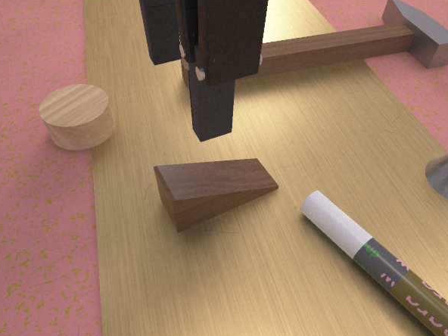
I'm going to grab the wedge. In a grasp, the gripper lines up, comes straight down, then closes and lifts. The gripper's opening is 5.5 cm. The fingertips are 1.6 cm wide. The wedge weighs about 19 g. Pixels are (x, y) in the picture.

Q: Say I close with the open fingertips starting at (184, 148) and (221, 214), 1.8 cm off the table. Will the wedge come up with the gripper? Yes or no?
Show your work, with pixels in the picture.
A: Way in: clear.
The fingers overlap it by 0.7 cm from their tips.
Width at the pads: 2.7 cm
Once gripped, the pads press on it head-on.
Weight: about 19 g
Center of mass: (206, 189), 0.2 cm horizontally from the middle of where it's gripped
The pads can hold that.
Answer: Yes
